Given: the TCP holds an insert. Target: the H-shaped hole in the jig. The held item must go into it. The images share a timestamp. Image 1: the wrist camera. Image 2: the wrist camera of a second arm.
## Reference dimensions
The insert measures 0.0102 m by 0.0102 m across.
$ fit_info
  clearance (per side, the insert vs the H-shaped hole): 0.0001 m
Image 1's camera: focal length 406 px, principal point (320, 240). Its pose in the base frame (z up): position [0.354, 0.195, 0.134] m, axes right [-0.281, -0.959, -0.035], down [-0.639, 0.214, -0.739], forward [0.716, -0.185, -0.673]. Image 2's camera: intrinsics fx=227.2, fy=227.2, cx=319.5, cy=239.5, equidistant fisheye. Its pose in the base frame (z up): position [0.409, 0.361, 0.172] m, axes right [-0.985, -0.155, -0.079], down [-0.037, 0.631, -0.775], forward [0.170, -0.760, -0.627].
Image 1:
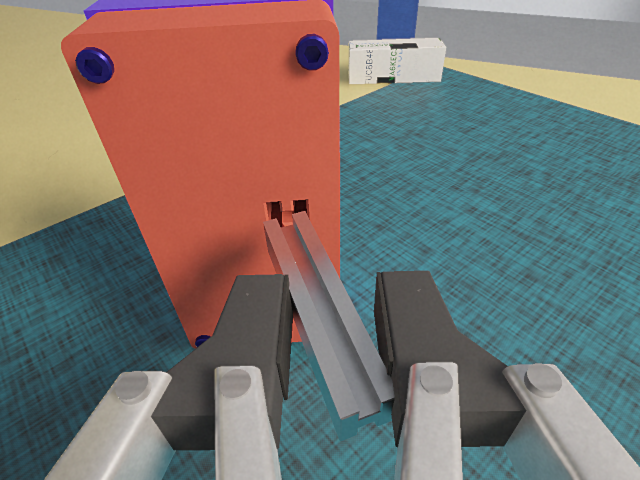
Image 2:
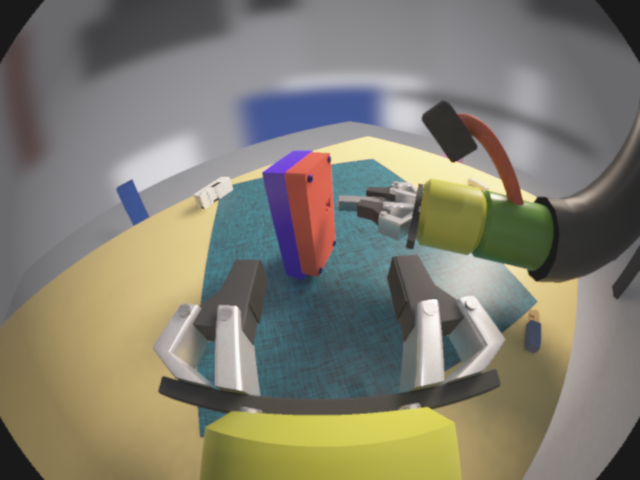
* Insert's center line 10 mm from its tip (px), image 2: (349, 203)
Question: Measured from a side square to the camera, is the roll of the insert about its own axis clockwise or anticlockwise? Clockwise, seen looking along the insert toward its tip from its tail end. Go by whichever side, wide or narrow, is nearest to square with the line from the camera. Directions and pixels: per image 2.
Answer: Anticlockwise
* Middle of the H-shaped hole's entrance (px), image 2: (328, 205)
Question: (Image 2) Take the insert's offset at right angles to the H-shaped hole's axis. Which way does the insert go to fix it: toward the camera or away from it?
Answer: Away from the camera, 2 mm.
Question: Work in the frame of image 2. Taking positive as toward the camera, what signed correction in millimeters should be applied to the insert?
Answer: -2 mm
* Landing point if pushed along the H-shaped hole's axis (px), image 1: (285, 205)
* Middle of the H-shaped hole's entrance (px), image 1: (287, 218)
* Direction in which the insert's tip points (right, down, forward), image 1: [-0.34, -0.67, 0.66]
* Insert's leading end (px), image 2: (338, 203)
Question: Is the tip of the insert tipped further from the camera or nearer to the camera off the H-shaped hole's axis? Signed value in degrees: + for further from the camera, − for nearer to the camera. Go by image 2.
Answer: -16
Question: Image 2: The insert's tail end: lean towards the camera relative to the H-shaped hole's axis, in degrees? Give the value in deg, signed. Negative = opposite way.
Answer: -16
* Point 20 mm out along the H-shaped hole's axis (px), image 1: (289, 272)
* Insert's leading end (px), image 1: (285, 231)
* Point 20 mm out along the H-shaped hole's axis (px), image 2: (349, 208)
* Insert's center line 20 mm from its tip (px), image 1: (313, 294)
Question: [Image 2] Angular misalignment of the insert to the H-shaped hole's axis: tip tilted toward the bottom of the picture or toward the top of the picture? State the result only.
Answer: Down
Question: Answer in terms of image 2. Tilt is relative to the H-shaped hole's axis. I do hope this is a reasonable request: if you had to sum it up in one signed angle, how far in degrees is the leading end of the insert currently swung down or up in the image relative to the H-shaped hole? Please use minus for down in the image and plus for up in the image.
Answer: -5°
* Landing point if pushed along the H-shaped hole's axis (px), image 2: (327, 201)
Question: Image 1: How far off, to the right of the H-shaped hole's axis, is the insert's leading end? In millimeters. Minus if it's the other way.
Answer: -1
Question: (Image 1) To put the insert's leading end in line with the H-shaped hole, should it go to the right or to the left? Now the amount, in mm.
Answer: Right, 1 mm
